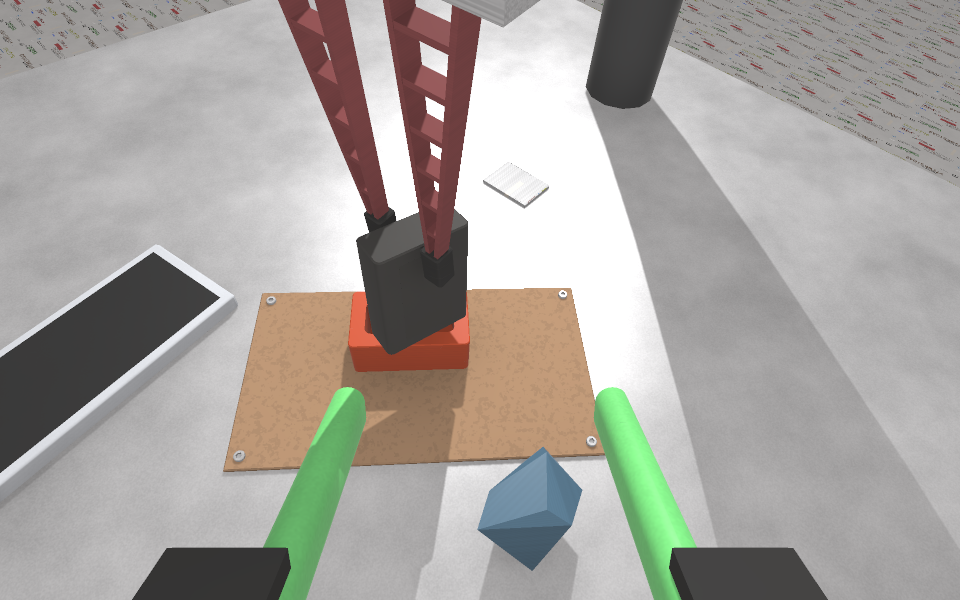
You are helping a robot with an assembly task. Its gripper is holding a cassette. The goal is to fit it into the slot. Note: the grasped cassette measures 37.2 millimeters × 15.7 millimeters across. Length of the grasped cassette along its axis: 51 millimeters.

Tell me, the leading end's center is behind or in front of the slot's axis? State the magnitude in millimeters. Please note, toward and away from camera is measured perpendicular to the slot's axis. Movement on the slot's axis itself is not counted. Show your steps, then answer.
Leading end at (420, 323), slot at (409, 316)
Gap along the axis ≈ 10.5 mm
Pushed straight in, it lands at (420, 337)
Its miss has a component of 21.7 px toward the viewer
Scale that way ≈ 1.92 px/mm
Offset = 21.7 / 1.92 = 11.3 mm
=> In front, 11.3 mm
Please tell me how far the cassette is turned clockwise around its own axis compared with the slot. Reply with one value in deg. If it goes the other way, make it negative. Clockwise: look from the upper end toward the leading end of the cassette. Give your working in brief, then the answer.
Across its leading end, its midline runs from (381, 343) to (456, 304)
Matched to the slot, that would run from (375, 324) to (464, 322)
So it's rolled about 32° anticlockwise
=> -32
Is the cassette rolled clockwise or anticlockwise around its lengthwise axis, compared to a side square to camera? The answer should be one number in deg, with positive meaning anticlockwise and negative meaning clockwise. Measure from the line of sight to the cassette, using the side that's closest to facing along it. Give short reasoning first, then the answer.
Across its leading end, its midline runs from (381, 343) to (456, 304)
Square to the camera, that would run from (375, 326) to (463, 320)
So it's rolled about 29° anticlockwise
=> 29
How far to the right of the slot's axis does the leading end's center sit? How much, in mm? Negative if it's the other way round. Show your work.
Leading end at (420, 323), slot at (409, 316)
Gap along the axis ≈ 10.5 mm
Pushed straight in, it lands at (420, 337)
Its miss has a component of 9.5 px to the right
Scale that way ≈ 2.34 px/mm
Offset = 9.5 / 2.34 = 4.1 mm
=> 4.1
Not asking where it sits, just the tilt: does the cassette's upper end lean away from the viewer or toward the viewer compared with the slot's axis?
Away
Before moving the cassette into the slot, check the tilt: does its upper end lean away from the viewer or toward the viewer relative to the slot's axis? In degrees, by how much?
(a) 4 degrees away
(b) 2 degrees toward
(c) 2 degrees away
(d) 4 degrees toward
a
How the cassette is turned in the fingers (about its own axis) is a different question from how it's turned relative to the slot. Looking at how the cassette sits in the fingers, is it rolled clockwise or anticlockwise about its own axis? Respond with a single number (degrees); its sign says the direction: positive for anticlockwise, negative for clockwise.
-15
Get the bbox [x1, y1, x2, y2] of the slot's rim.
[364, 300, 454, 333]
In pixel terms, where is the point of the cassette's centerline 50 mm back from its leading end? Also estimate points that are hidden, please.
(413, 231)
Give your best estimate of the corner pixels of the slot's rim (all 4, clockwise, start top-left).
(366, 302), (453, 300), (454, 331), (364, 333)
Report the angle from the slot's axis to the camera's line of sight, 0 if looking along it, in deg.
36 degrees
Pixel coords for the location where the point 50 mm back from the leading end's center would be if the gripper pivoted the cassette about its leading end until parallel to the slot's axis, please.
(414, 238)
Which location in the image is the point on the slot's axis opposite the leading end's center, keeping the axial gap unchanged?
(408, 302)
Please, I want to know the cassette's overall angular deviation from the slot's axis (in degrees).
4 degrees
